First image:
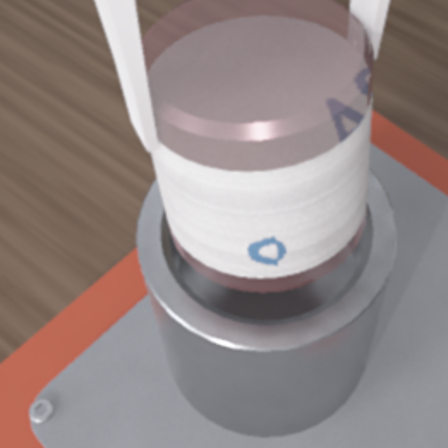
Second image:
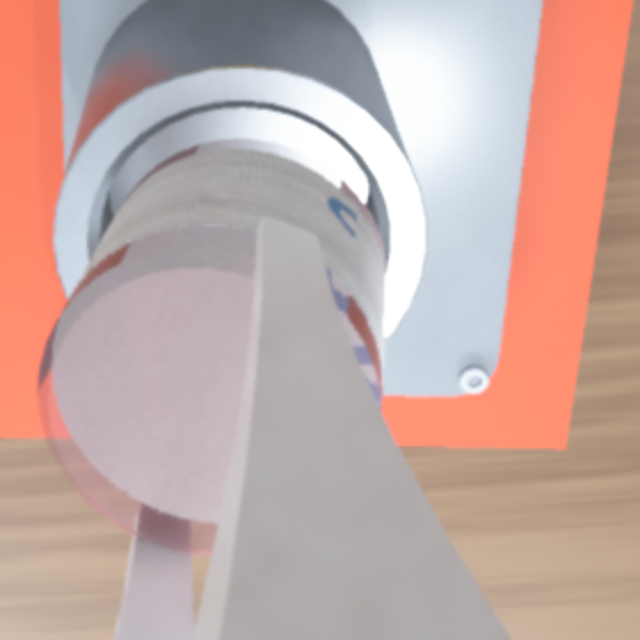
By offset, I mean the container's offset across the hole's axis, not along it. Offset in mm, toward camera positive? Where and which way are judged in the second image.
-0.8 mm

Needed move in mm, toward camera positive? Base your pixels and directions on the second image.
0.8 mm

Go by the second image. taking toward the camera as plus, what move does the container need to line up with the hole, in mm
+0.8 mm

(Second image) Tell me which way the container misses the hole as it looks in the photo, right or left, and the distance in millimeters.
Right, 1.0 millimeters

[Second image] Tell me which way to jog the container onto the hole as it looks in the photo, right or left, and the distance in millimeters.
Left, 1.0 millimeters

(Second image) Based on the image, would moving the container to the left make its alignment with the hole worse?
No

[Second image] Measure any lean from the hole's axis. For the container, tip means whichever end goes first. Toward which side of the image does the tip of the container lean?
Right

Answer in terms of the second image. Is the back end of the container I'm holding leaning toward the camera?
Yes.
